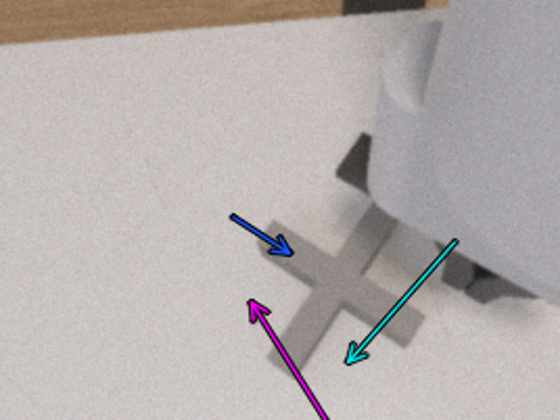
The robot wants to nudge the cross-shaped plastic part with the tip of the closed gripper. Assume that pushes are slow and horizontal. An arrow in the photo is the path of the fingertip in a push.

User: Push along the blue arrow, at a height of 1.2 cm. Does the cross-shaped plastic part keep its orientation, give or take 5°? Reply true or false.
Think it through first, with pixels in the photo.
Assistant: The push goes from (232, 216) to (289, 253).
In the photo, it goes mostly right.
The center of mass is at (338, 283).
The push's line passes through the center of mass.
Pushing right, through the center of mass, slides it with almost no turn.
Answer: true
